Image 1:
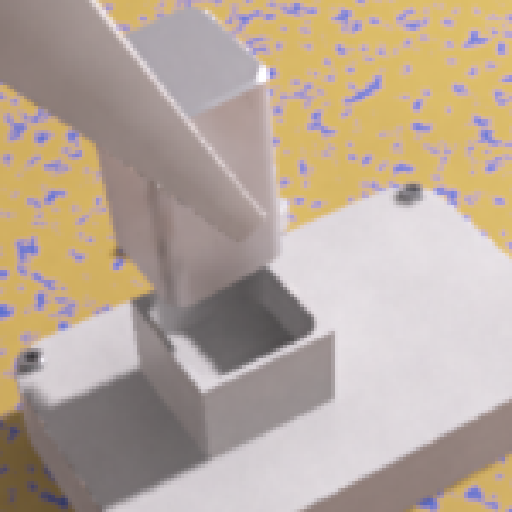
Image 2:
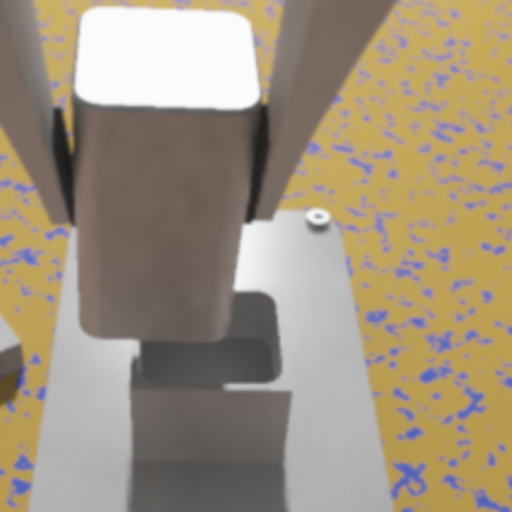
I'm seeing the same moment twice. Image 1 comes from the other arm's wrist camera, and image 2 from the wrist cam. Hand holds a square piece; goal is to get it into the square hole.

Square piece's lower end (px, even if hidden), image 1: [198, 244]
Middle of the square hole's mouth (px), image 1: [230, 315]
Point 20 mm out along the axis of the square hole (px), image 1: [225, 239]
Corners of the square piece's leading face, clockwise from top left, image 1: [112, 234], [218, 181], [286, 253], [176, 312]
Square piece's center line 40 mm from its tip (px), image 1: [175, 91]
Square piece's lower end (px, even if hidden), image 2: [154, 290]
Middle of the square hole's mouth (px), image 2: [209, 334]
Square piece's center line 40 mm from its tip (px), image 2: [164, 94]
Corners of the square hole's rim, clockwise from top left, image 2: [142, 289], [275, 290], [284, 384], [137, 383]
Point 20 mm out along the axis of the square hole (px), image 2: [212, 249]
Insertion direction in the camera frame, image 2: [0.01, 0.69, 0.72]
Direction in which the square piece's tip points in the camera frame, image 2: [-0.05, 0.63, 0.77]
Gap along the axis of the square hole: 11.2 mm
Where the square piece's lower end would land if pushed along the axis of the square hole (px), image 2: [155, 336]
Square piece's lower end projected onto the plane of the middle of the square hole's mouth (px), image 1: [202, 285]
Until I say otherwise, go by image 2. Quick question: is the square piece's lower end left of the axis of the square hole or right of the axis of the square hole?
Left
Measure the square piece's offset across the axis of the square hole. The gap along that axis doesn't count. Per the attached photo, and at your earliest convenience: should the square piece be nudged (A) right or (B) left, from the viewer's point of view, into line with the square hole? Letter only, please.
A
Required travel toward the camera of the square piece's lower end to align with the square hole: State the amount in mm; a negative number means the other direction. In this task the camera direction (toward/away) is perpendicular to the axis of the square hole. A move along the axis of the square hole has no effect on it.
-0.5
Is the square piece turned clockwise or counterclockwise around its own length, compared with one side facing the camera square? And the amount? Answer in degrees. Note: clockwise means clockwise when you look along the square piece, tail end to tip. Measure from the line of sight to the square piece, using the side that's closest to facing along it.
Counterclockwise, 2°
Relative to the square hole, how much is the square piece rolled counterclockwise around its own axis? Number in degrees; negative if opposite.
2
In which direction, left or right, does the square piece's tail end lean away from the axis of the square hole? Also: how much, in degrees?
Right, 3°
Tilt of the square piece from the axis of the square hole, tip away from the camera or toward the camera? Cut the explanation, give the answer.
Away
